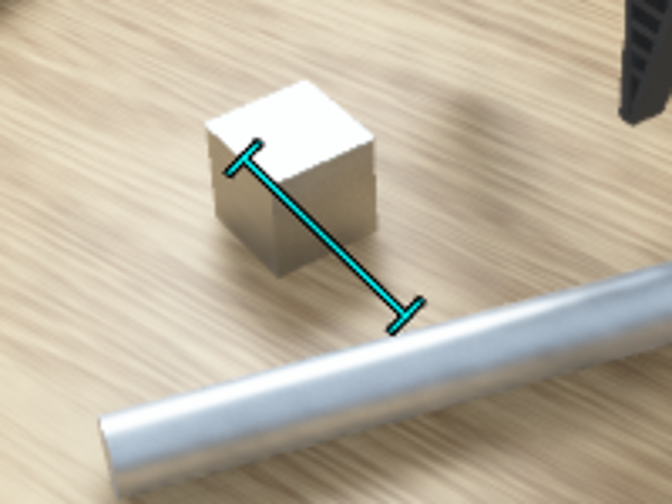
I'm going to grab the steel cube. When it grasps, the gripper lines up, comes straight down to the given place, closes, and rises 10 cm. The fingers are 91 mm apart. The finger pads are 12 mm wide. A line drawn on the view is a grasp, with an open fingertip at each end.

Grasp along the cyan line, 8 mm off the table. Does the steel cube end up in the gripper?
Yes.
